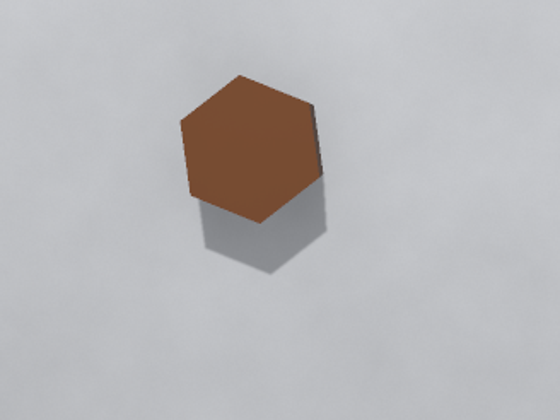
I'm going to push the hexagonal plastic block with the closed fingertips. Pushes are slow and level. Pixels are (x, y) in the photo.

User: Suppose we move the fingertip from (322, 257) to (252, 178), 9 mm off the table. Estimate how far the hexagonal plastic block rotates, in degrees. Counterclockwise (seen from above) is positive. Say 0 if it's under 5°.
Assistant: -27
